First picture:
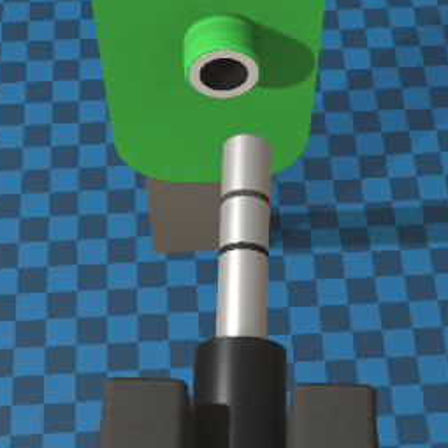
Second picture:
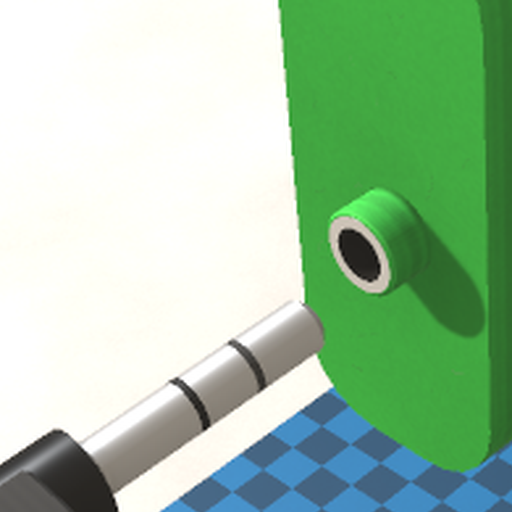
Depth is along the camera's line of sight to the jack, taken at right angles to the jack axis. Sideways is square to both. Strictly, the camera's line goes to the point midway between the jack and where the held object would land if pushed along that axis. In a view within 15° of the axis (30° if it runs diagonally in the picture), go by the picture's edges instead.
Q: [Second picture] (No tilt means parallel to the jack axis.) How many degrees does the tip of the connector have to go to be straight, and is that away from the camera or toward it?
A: 7°, away from the camera

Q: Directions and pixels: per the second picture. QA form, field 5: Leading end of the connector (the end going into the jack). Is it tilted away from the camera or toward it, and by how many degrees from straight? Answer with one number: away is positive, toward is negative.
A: -7°

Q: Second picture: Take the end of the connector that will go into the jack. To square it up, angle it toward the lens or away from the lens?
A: Away from the lens

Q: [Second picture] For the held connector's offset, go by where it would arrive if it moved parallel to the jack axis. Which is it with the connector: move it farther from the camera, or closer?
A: Move it farther from the camera, 0.7 mm.

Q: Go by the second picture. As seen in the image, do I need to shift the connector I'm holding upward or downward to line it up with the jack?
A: upward

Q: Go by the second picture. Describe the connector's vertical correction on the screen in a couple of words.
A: Move it up

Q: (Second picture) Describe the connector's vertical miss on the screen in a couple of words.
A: Too far down
